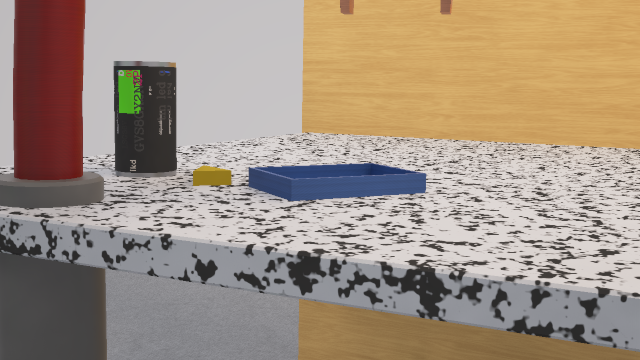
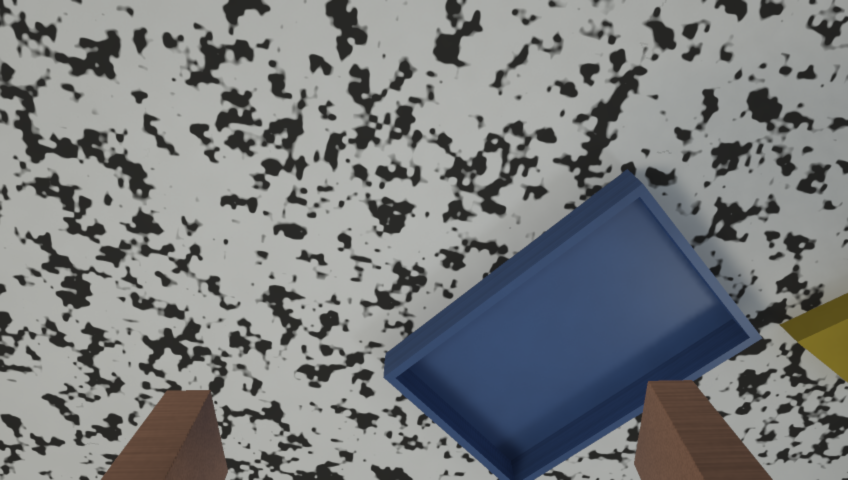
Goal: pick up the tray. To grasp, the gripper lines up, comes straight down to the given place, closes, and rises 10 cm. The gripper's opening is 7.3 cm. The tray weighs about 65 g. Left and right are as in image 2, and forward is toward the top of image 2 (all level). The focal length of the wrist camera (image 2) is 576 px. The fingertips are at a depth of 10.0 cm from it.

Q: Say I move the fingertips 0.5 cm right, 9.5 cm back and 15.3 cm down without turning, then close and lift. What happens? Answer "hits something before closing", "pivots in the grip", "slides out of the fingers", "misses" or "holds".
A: holds

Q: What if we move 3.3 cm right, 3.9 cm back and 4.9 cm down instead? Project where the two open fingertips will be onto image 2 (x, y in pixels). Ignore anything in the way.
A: [415, 414] and [678, 409]

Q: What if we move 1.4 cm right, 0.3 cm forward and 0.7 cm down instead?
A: [304, 391] and [703, 383]
